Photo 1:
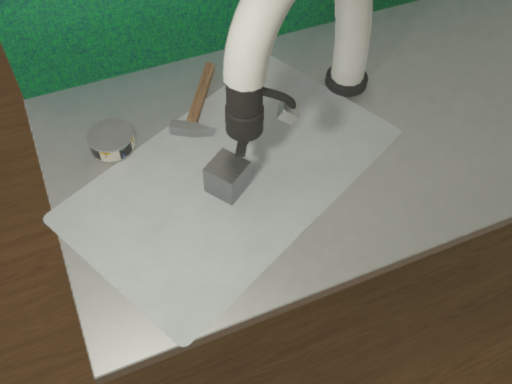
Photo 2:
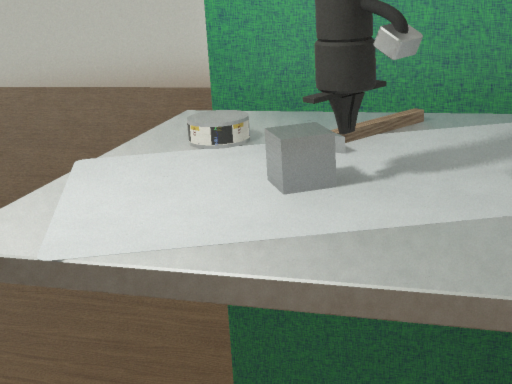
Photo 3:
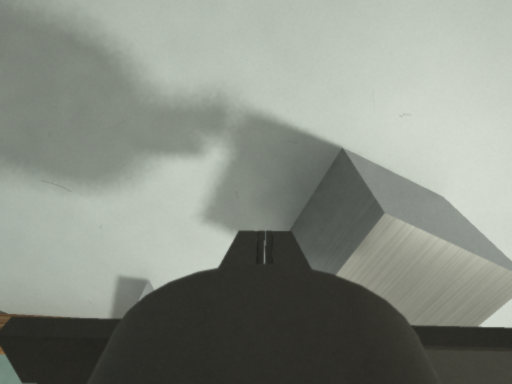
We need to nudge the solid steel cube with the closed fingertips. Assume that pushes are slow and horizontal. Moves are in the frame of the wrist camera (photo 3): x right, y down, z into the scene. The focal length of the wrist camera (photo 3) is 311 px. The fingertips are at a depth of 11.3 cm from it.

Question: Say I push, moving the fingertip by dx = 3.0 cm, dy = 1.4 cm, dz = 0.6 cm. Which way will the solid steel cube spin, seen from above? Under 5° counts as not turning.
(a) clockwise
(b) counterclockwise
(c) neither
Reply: c

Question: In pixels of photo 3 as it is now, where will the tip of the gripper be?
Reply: (343, 270)

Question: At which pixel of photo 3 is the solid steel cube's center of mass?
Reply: (377, 255)

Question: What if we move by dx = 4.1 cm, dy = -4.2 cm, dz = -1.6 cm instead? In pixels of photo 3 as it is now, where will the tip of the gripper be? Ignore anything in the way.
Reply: (397, 109)

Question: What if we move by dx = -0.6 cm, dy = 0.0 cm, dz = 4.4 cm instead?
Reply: (250, 224)

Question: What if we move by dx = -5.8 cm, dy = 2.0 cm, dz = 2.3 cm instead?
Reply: (130, 274)

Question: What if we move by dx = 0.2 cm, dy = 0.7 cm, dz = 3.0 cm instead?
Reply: (267, 243)
